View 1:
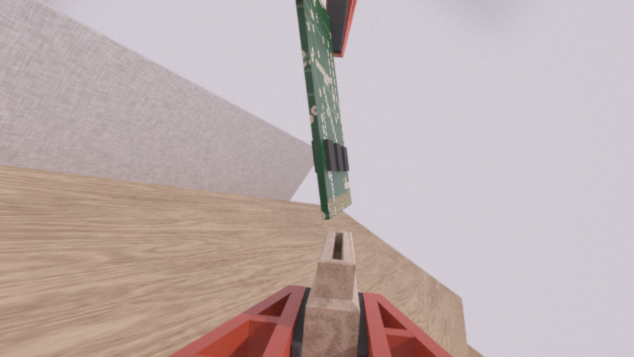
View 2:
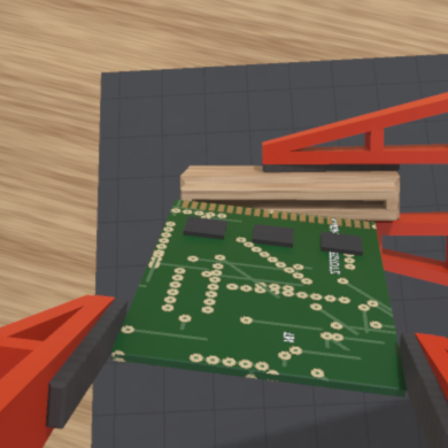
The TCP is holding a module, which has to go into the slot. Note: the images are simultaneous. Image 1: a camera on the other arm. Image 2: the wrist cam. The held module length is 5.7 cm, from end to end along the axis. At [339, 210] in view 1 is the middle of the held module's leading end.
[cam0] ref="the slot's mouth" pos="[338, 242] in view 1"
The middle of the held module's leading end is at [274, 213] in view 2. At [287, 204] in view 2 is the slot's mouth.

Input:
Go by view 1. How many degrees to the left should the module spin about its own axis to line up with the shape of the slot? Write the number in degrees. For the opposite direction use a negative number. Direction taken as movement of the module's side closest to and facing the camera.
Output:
-7
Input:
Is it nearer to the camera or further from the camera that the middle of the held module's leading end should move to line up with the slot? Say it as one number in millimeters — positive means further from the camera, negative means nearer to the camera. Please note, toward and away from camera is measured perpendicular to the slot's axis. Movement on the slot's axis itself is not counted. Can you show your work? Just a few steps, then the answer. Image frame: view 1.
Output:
View 1: leading end at [339, 210], slot at [338, 242]
View 2: leading end at [274, 213], slot at [287, 204]
Let g be the gap along the axis, d the offset away from view 1's camera, and s the offset to the right in view 1
s ≈ -0.3 mm
In view 1 it looks 8.1 mm out along the axis: 0.99 g + 0.14 d = 8.1
In view 2 it looks -2.8 mm across the axis (right is positive): -0.99 d - 0.13 s = -2.8
Solving: g = 7.8 mm, d = 2.9 mm
Answer: -2.9
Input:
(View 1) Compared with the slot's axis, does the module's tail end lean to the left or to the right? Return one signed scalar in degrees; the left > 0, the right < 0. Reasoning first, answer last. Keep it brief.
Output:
Leading end at [339, 210]
50 mm back along its center line: [315, 16]
If it were straight, that would be at [356, 14]
The difference has a component of 40.3 px to the left
At about 3.93 px/mm, that's 40.3 / 3.93 = 10.3 mm
Its tail end leans asin(10.3 / 50) = 12° that way, so its leading end points to the right
Answer: 12
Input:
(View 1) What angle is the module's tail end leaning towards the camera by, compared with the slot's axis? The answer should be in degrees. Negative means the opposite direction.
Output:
0
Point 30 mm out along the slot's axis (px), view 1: [348, 122]
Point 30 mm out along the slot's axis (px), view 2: [283, 238]
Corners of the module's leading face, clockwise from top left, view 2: [176, 199], [373, 221], [372, 228], [176, 205]
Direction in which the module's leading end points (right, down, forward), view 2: [0.09, -0.35, 0.93]
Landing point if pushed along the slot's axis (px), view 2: [275, 205]
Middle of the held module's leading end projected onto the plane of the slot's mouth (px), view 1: [337, 241]
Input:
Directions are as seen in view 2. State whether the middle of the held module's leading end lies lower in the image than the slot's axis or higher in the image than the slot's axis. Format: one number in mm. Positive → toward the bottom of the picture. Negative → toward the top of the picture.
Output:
0.3
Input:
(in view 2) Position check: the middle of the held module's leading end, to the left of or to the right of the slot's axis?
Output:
Left
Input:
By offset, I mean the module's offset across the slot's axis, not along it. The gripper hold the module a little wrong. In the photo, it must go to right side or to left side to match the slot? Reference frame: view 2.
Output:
Right side
